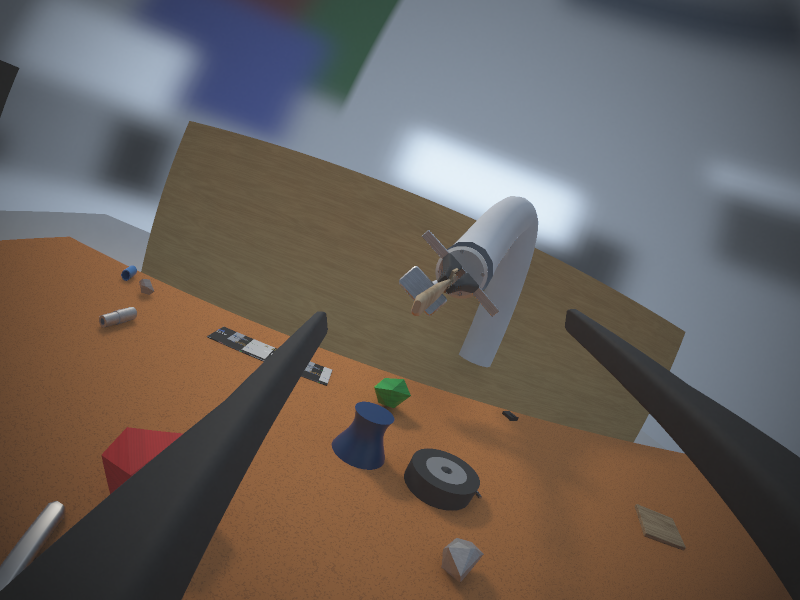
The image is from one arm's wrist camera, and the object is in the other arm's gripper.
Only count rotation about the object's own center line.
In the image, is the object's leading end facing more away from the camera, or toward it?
Toward
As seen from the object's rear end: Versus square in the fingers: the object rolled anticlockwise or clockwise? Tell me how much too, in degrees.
27° clockwise
